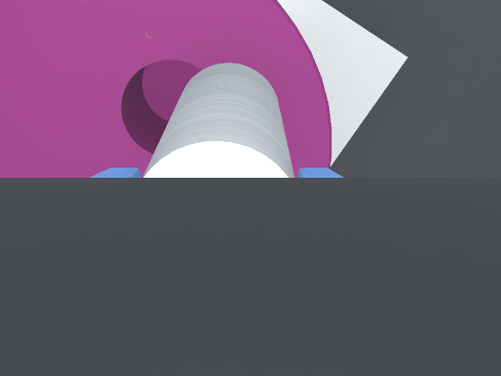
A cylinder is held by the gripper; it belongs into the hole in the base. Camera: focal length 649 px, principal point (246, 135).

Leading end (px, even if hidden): (229, 111)
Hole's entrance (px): (171, 109)
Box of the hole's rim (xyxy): [121, 59, 222, 157]
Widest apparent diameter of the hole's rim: 102 px
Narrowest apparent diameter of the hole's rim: 97 px
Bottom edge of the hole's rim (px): (173, 158)
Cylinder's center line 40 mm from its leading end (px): (223, 163)

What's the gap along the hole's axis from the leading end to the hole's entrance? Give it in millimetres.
Hard to tell from nearly end-on: about 0 to 13 mm. A side view would settle it.
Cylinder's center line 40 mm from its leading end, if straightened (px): (223, 163)
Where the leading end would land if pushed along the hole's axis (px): (229, 108)

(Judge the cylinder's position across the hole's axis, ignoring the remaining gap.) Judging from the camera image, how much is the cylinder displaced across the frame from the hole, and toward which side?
13.9 mm toward the right

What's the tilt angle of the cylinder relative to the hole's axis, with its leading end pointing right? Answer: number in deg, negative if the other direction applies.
0
